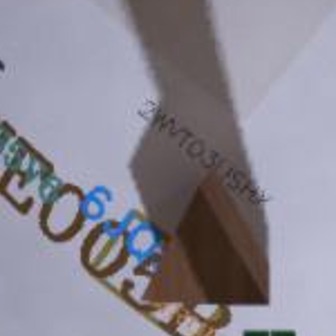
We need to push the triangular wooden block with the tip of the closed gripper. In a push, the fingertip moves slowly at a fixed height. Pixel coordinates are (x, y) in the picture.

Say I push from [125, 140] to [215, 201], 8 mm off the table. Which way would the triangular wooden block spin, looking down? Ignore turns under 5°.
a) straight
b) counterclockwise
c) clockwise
c
